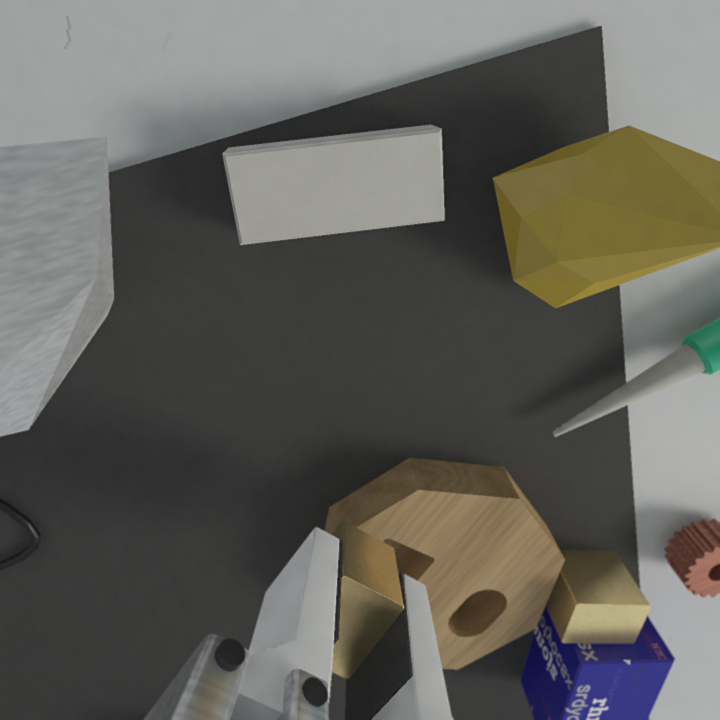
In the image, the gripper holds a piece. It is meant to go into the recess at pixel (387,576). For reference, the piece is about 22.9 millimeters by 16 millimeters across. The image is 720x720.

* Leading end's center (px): (344, 567)
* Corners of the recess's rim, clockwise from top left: (386, 537), (436, 559), (389, 613), (340, 594)
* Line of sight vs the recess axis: 46.9 degrees
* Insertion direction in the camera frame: [-0.09, -0.43, 0.90]
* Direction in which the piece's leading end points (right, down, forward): [-0.05, -0.29, 0.96]
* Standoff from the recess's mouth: 0.86 cm
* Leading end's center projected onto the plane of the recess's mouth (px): (342, 543)

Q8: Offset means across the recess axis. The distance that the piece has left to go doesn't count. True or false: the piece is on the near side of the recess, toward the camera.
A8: True

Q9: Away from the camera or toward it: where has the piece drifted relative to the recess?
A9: Toward it

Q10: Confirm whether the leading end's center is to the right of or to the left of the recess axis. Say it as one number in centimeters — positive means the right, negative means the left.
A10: -1.12

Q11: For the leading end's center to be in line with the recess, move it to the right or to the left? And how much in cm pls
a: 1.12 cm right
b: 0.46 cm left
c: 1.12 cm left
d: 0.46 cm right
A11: a

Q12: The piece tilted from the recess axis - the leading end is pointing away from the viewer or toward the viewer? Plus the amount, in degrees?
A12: Away, 9.2 degrees

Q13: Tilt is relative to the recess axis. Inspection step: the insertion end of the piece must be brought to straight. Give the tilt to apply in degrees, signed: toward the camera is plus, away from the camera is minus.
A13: 9.2°
